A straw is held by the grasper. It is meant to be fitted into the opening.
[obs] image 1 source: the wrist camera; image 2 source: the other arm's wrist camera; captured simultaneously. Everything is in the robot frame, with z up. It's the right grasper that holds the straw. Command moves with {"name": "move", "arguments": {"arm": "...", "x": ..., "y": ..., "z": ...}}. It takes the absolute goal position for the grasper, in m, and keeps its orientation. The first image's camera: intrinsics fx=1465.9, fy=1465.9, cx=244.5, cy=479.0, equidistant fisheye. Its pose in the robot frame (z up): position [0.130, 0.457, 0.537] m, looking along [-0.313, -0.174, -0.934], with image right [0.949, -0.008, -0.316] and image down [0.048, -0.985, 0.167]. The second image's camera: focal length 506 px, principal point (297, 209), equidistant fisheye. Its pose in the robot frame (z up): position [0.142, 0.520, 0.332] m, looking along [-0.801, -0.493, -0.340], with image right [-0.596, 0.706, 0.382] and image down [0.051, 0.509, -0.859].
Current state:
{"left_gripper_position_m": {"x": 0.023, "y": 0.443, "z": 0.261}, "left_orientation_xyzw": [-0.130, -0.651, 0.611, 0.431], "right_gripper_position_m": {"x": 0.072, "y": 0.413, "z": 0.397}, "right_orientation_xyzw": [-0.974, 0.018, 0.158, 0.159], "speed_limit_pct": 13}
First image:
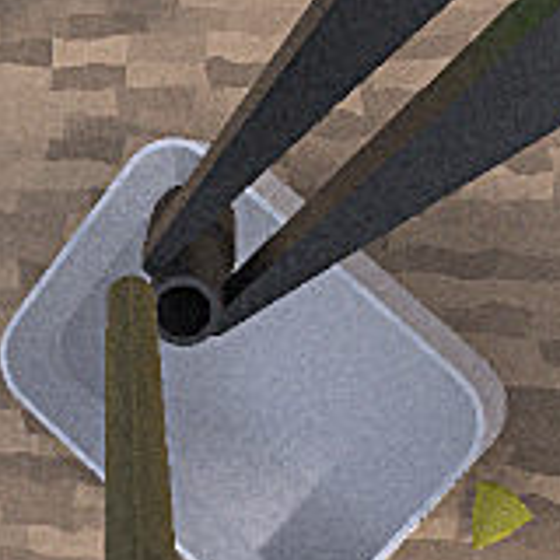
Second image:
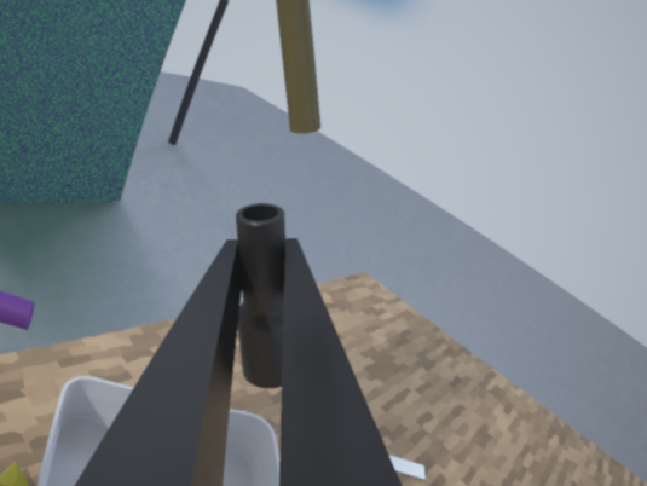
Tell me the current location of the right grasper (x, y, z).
{"x": 0.072, "y": 0.413, "z": 0.397}
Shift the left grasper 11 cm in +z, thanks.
{"name": "move", "arguments": {"arm": "left", "x": 0.023, "y": 0.443, "z": 0.371}}
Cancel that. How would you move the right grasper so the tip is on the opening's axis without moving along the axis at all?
{"name": "move", "arguments": {"arm": "right", "x": 0.078, "y": 0.402, "z": 0.392}}
